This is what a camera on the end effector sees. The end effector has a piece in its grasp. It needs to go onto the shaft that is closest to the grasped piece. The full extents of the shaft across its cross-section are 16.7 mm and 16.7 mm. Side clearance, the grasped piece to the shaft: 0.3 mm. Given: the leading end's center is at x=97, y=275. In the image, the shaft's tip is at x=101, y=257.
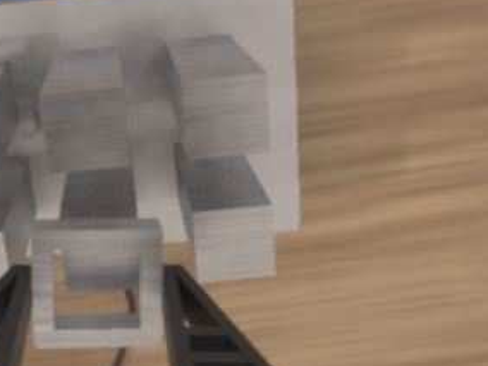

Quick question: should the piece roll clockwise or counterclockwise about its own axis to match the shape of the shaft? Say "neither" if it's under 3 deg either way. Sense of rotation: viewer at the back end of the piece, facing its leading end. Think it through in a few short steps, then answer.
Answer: Across its leading end, its midline runs from x=34, y=276 to x=159, y=274
Matched to the shaft, that would run from x=35, y=282 to x=158, y=268
So it's rolled about 6° clockwise
=> Counterclockwise
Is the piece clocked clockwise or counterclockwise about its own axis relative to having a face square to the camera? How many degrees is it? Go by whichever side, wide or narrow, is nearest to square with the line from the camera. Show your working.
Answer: Across its leading end, its midline runs from x=34, y=276 to x=159, y=274
Square to the camera, that would run from x=34, y=276 to x=159, y=274
So it's rolled about 0°
=> 0 deg
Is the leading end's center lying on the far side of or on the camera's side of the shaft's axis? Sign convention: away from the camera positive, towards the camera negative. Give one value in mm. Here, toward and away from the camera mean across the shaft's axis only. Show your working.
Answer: Leading end at x=97, y=275, shaft at x=101, y=257
Gap along the axis ≈ 6.4 mm
Pushed straight on, it lands at x=97, y=259
Its miss has a component of 2.6 px away from the camera
Scale that way ≈ 4.2 px/mm
Offset = 2.6 / 4.2 = 0.6 mm
=> 0.6
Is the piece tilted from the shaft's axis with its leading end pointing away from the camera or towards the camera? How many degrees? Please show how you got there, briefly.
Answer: If it were straight, the piece would be seen about 30° from end-on
It's seen about 28° from end-on
Its back end leans 30 - 28 = 2° towards the camera, so its leading end points away from the camera
=> Away, 2 deg
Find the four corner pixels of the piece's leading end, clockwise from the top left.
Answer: x=33, y=218, x=160, y=217, x=158, y=330, x=36, y=331
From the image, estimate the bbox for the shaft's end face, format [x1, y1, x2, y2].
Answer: [57, 218, 144, 295]
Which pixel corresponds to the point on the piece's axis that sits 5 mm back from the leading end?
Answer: x=97, y=287
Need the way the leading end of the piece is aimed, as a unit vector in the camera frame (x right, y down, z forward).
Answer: [-0.03, -0.24, 0.97]
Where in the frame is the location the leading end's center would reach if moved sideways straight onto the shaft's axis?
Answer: x=100, y=273
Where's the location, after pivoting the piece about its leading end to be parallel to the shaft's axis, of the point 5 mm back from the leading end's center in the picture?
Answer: x=96, y=288
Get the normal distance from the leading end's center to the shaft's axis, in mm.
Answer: 0.9 mm
